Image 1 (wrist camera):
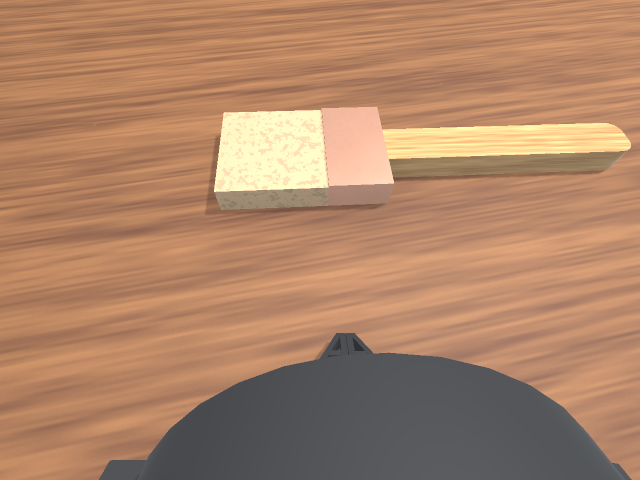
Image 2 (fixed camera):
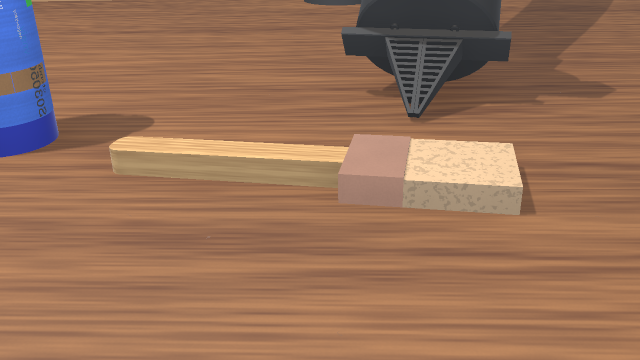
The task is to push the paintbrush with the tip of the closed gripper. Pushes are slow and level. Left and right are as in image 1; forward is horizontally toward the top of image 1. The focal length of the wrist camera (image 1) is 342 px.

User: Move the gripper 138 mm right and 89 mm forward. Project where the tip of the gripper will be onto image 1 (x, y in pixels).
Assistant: (632, 149)

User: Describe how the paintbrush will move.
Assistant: It slides along with almost no turn.
